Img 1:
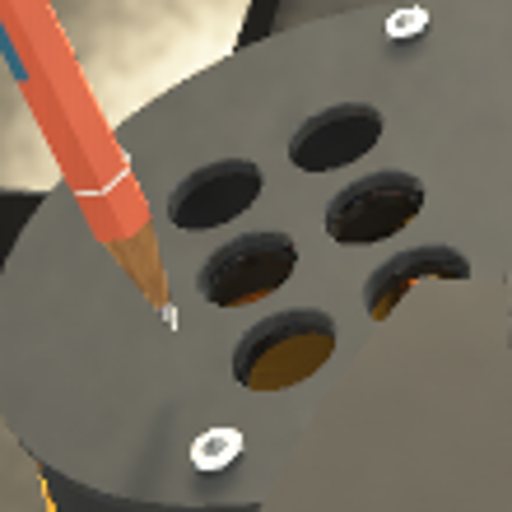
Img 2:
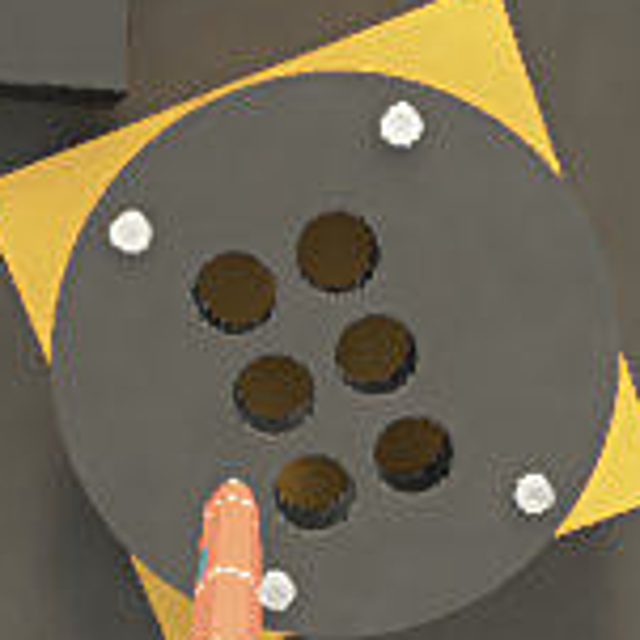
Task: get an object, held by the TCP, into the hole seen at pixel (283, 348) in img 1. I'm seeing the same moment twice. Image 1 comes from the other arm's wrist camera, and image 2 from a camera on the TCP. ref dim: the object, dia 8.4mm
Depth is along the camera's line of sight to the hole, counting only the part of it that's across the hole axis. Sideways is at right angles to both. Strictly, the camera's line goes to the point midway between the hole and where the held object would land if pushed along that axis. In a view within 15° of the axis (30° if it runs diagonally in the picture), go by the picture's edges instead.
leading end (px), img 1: [174, 326]
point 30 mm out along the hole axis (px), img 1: [198, 173]
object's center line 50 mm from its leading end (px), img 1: [27, 30]
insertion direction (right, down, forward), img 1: [0.32, 0.80, 0.51]
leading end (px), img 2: [234, 480]
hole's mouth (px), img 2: [313, 494]
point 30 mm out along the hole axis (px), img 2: [317, 537]
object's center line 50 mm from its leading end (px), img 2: [229, 565]
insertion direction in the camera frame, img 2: [0.00, -0.20, 0.98]
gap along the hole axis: 4.4 mm
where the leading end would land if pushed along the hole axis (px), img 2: [235, 475]
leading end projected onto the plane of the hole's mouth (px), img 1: [186, 351]
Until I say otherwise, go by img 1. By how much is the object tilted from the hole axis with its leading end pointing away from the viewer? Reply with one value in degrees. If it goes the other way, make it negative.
+2
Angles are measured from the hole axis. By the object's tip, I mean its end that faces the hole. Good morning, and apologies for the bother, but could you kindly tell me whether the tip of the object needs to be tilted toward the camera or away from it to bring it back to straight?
Toward
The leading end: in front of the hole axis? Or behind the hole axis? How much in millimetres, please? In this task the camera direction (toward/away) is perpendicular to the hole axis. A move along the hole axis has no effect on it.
behind, 8.6 mm
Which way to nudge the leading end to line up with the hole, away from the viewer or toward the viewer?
toward
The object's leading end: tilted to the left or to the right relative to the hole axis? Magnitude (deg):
0°
